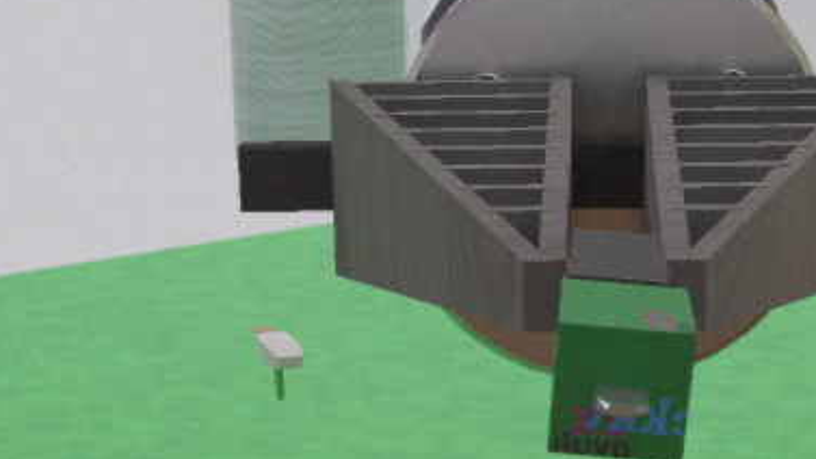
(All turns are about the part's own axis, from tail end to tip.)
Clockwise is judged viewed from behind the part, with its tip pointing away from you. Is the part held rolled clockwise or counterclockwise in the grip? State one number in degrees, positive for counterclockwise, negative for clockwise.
5
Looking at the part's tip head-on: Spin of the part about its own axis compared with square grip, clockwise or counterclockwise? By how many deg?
Clockwise, 5°
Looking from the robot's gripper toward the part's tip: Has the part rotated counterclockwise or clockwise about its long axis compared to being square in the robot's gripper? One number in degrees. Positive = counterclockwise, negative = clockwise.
5
